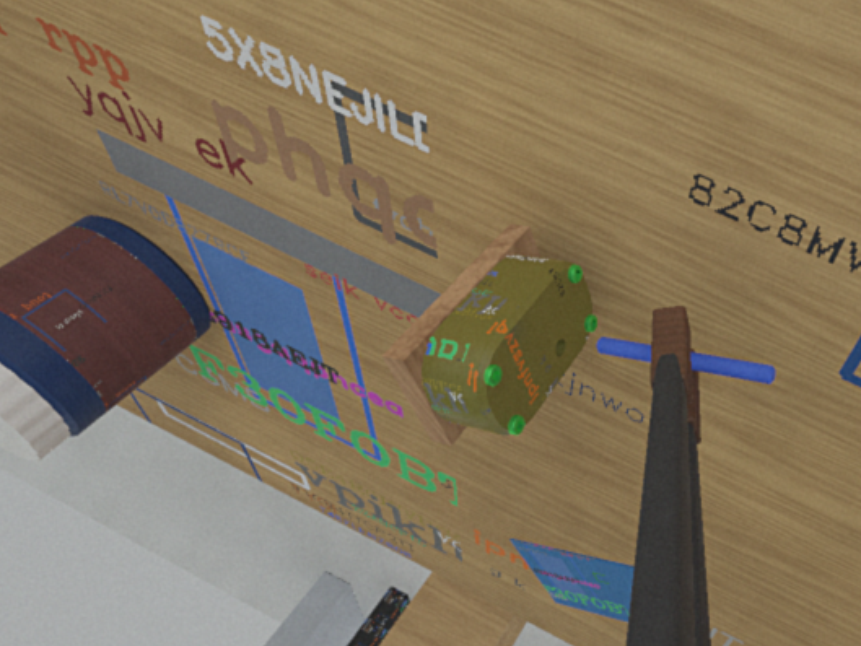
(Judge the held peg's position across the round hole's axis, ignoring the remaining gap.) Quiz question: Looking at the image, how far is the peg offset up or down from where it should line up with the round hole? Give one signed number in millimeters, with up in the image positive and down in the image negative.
+2.5 mm
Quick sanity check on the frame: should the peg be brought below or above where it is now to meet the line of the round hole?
Below
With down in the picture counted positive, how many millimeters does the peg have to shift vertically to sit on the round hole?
2.5 mm
